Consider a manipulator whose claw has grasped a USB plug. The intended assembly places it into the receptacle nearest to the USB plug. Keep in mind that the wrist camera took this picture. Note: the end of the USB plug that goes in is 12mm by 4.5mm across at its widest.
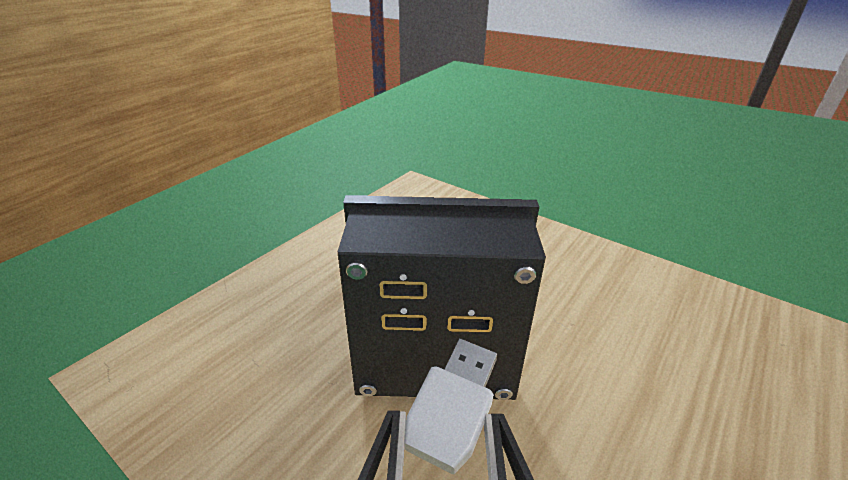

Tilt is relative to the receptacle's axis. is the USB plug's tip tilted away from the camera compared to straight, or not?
no
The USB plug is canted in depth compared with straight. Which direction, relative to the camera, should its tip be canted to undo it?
Away from the camera
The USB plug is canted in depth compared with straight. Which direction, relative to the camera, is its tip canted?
Toward the camera
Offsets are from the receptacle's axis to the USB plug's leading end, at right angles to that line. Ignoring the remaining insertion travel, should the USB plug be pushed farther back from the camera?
Yes.
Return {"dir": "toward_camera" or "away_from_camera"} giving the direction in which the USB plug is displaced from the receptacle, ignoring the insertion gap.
{"dir": "toward_camera"}
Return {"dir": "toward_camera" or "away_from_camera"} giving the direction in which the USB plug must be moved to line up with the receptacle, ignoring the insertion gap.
{"dir": "away_from_camera"}
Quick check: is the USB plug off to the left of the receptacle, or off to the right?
It's off to the right.
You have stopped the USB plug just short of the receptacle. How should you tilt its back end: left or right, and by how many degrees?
Right, 26°
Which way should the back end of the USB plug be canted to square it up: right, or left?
It should be canted right.
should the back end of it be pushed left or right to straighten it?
right
